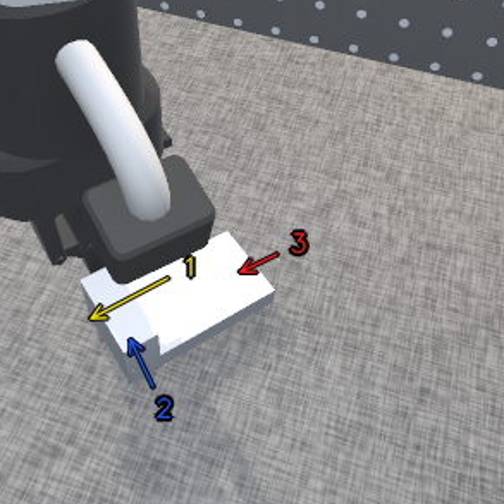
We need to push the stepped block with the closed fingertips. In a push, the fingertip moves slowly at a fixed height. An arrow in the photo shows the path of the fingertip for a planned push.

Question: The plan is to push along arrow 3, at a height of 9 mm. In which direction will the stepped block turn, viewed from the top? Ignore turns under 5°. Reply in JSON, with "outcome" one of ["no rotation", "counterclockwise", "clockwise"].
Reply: {"outcome": "no rotation"}

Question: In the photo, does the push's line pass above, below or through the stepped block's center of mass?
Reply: Through it

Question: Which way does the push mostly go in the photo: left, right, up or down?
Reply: left

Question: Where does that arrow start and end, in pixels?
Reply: From (277, 254) to (240, 271)
